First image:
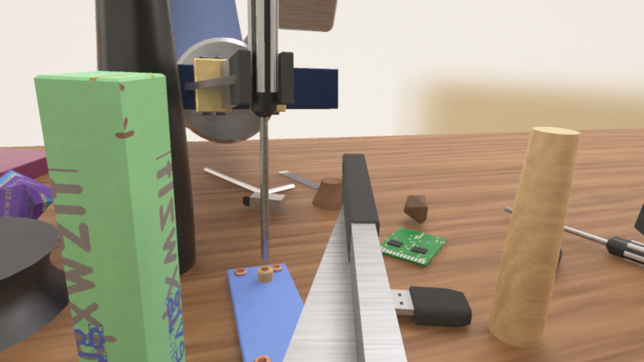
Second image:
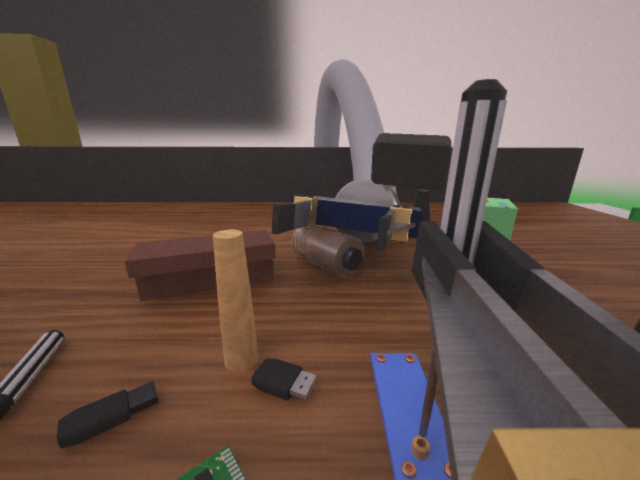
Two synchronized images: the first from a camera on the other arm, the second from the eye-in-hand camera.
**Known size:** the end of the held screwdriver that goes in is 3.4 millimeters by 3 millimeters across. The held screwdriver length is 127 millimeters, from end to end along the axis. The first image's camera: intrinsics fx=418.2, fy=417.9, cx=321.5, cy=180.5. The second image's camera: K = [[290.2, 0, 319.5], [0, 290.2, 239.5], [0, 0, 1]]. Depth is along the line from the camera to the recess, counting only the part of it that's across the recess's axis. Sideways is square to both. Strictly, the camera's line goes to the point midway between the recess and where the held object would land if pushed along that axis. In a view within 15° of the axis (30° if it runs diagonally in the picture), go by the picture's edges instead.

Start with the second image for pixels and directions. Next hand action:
It's lined up and straight, so guide it straight in.

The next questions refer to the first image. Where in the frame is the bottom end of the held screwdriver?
(265, 258)

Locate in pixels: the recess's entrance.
(265, 269)

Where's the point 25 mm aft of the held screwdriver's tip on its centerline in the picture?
(264, 206)

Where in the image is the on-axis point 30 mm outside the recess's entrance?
(264, 206)

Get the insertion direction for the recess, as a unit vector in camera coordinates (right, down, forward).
[-0.04, 0.95, 0.30]

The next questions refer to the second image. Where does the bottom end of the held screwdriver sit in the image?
(422, 434)

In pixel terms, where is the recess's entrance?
(421, 443)

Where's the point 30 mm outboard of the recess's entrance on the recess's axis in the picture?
(430, 386)

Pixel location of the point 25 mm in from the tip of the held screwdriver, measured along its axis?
(431, 386)

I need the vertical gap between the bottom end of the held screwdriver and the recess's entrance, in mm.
5.1

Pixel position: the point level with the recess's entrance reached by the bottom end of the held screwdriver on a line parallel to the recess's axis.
(421, 443)

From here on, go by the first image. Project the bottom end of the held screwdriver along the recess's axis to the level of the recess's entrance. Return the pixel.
(265, 269)
